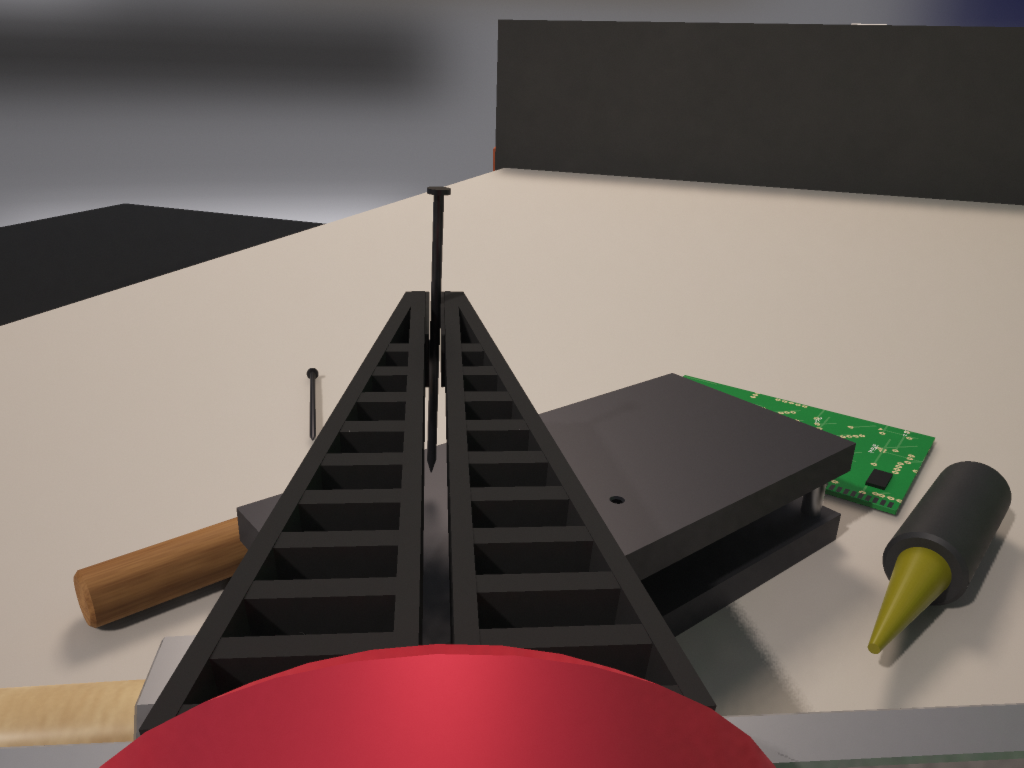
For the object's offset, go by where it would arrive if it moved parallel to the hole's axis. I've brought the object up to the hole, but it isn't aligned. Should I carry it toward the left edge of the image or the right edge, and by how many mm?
The right edge, 40 mm
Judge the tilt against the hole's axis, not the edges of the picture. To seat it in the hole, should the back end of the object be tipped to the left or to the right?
left
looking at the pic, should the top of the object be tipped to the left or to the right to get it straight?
left
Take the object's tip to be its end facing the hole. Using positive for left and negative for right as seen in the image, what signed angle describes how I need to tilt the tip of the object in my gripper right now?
-2°
